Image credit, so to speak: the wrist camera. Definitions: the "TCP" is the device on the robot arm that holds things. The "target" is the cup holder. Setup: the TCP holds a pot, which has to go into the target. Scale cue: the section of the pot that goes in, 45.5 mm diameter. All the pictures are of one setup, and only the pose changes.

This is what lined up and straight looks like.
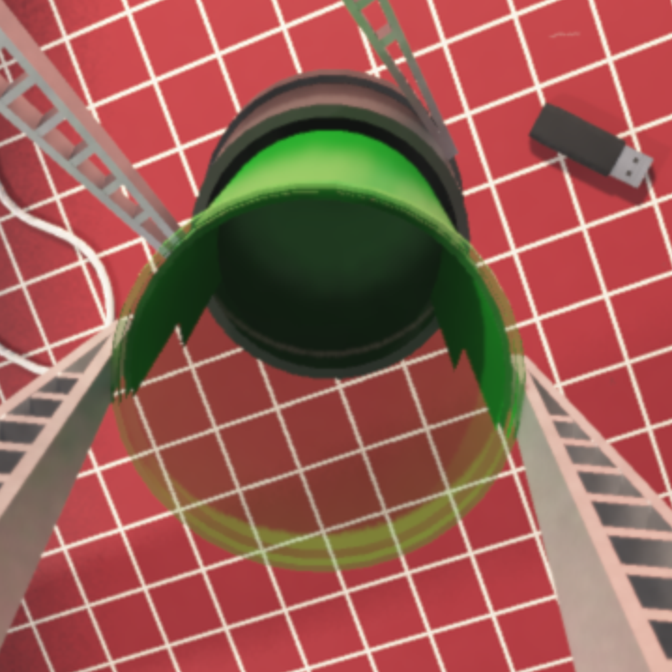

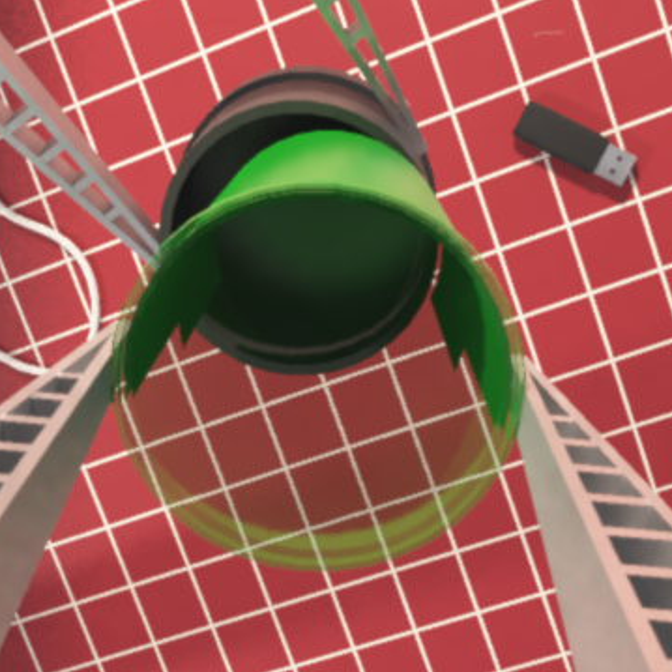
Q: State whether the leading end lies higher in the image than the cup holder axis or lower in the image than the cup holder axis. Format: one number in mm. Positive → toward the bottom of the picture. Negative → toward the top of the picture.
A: 0.6
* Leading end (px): [329, 249]
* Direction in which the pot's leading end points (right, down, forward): [0.02, -0.40, 0.92]
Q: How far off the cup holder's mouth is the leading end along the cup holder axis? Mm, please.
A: Unclear when looking along the axis: about 0 to 4 mm. A side view would settle it.

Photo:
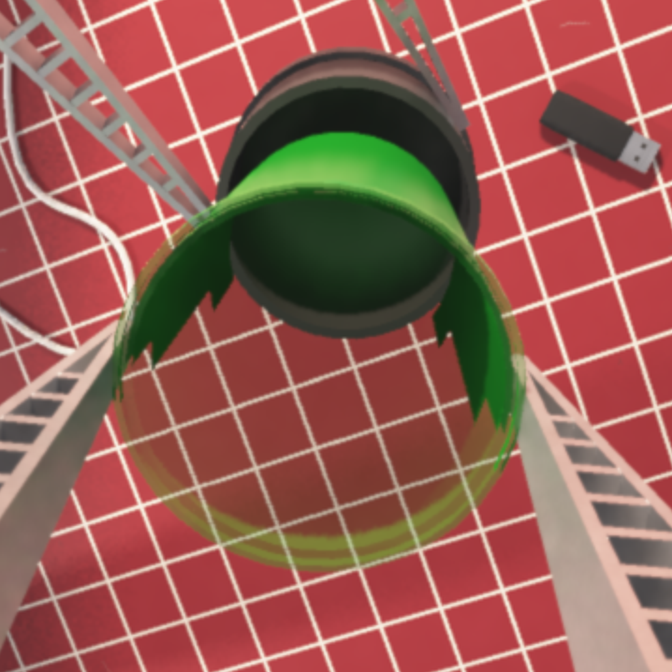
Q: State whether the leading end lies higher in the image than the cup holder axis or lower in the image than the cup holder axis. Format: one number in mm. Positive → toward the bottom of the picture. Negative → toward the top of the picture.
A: 3.7
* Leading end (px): [341, 251]
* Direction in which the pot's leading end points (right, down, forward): [0.06, -0.39, 0.92]
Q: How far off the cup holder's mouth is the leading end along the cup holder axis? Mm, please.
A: Unclear when looking along the axis: about 0 to 20 mm. A side view would settle it.

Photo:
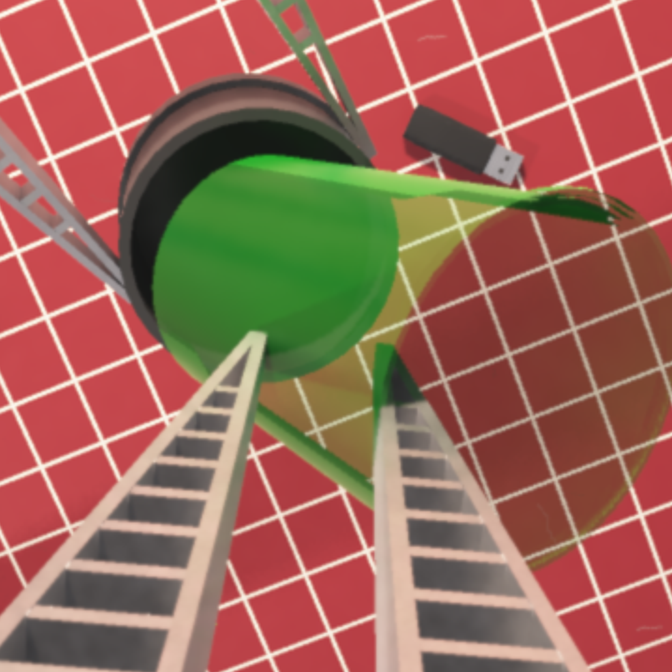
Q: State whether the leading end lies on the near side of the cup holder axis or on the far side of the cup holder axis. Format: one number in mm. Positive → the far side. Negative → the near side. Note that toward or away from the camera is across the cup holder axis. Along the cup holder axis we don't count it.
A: 2.2
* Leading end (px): [263, 278]
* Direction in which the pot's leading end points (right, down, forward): [-0.56, -0.31, 0.77]
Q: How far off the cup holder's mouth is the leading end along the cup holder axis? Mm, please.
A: Unclear when looking along the axis: about 0 to 14 mm. A side view would settle it.

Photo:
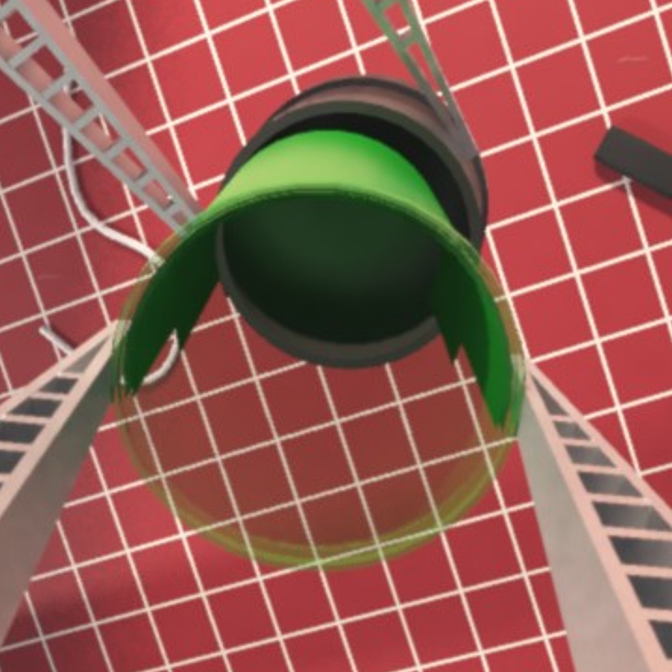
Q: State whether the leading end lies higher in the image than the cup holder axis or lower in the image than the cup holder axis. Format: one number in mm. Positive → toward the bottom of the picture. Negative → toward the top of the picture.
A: -0.2
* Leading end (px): [327, 249]
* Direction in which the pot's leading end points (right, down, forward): [0.02, -0.40, 0.92]
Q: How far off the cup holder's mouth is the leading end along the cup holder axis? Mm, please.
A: Unclear when looking along the axis: about 0 to 13 mm. A side view would settle it.
